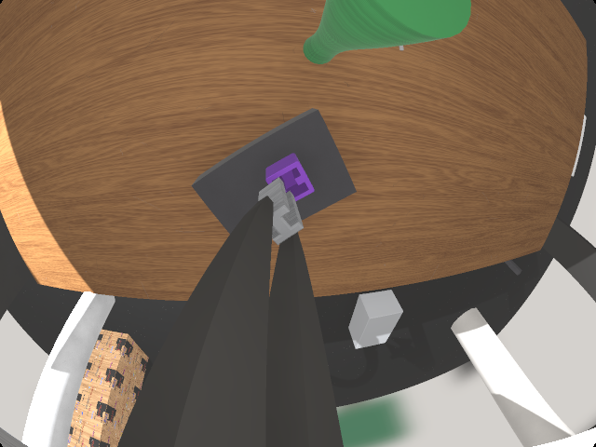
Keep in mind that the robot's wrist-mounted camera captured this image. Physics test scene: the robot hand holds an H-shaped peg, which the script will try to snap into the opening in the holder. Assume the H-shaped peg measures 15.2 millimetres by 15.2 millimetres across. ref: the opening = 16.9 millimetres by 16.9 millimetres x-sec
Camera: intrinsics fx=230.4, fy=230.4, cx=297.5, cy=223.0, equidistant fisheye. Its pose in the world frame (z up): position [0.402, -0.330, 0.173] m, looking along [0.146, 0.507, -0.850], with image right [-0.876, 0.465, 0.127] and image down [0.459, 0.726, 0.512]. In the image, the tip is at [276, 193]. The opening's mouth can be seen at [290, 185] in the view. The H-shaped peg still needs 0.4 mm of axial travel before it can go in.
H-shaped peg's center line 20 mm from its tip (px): [278, 207]
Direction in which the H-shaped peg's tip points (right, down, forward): [-0.13, -0.49, 0.86]
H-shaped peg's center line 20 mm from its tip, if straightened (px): [278, 207]
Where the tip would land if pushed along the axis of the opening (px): [276, 192]
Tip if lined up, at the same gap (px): [290, 185]
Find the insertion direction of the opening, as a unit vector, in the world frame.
[0.00, 0.00, -1.00]
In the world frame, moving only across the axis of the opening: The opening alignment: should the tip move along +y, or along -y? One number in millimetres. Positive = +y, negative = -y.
+0.2
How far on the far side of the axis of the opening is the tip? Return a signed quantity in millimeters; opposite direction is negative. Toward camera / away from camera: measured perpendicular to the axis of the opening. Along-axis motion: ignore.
+3.1
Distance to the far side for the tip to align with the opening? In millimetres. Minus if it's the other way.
-3.1
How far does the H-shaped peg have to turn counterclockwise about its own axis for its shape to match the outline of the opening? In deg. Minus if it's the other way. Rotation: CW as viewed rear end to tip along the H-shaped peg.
-7
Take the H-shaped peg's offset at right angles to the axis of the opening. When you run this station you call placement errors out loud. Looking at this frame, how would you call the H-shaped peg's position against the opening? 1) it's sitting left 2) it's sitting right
1
